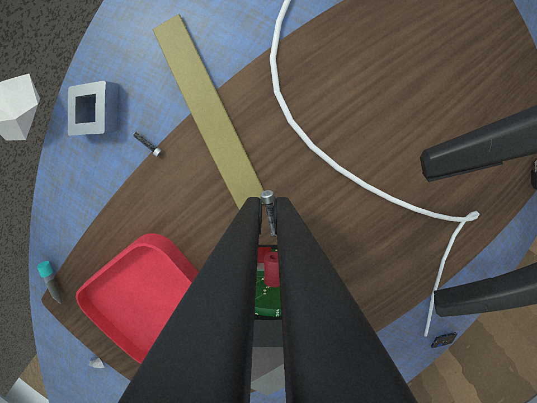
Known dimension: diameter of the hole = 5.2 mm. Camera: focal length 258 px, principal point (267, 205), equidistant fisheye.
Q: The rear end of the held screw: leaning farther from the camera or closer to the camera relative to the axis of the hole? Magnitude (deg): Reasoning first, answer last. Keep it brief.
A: If it were straight, the held screw would be seen about 65° from end-on
It's seen about 50° from end-on
Its rear end leans 65 - 50 = 15° closer to the camera, so its tip points farther from the camera
Final answer: 15 deg closer
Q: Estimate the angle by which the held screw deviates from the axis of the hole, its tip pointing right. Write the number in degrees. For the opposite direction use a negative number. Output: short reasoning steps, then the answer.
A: Tip at (275, 233)
20 mm back along its center line: (268, 202)
If it were straight, that would be at (275, 197)
The difference has a component of 6.8 px left
At about 2.05 px/mm, that's 6.8 / 2.05 = 3.3 mm
Its rear end leans asin(3.3 / 20) = 9° that way, so its tip points right
Final answer: 9
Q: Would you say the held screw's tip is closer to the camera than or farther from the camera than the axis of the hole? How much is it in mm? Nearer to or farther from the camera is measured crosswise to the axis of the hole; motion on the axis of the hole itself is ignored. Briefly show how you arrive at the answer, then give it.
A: Tip at (275, 233), hole at (274, 256)
Gap along the axis ≈ 11.6 mm
Pushed straight in, it lands at (274, 253)
Its miss has a component of 3.7 px farther from the camera
Scale that way ≈ 0.92 px/mm
Offset = 3.7 / 0.92 = 4.0 mm
Final answer: 4.0 mm farther
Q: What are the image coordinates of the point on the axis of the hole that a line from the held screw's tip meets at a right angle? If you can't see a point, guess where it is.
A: (275, 237)
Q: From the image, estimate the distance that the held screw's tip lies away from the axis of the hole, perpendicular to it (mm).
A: 4.0
